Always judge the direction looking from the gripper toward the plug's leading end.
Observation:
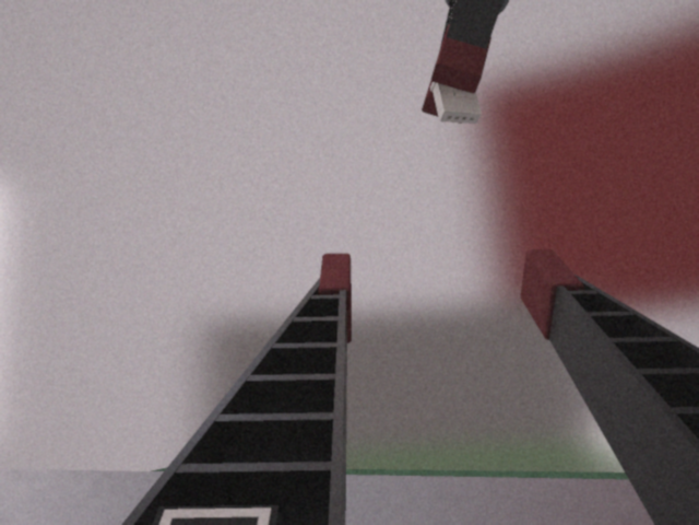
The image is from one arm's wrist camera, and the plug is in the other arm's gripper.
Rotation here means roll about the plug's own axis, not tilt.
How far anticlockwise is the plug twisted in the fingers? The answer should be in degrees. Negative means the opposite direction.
4
